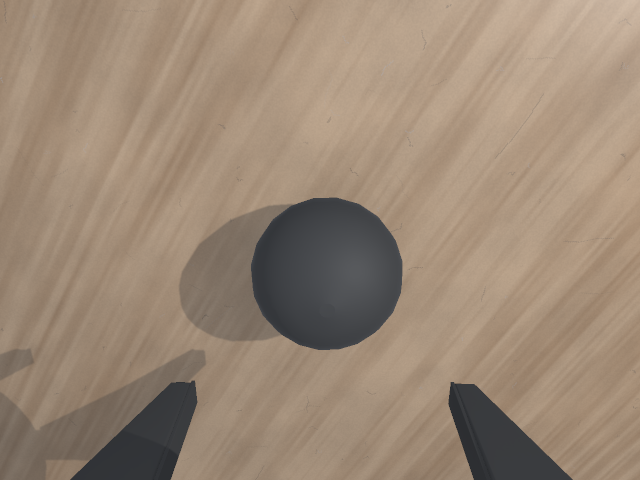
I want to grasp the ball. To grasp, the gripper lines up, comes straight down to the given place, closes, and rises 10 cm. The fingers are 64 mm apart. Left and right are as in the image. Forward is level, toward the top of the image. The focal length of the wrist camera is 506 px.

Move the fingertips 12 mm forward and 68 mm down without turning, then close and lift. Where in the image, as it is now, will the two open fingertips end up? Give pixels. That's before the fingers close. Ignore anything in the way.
(237, 245) and (410, 246)

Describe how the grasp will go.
It's held firmly, and lifts cleanly.
